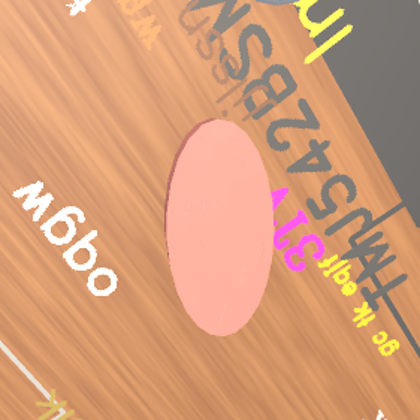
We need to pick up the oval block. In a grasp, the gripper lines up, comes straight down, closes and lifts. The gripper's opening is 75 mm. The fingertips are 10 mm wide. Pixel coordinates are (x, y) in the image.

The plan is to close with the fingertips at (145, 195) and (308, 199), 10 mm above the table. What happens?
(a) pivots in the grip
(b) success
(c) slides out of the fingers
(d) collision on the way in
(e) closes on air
b
